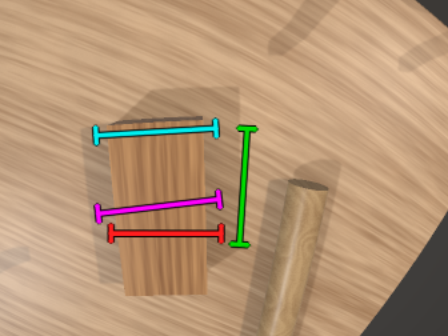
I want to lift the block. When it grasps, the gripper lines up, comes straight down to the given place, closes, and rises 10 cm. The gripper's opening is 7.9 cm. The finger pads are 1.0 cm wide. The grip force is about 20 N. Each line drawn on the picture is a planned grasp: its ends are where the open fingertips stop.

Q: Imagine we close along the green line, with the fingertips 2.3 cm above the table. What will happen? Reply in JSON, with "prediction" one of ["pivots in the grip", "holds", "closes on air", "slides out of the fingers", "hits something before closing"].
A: {"prediction": "closes on air"}
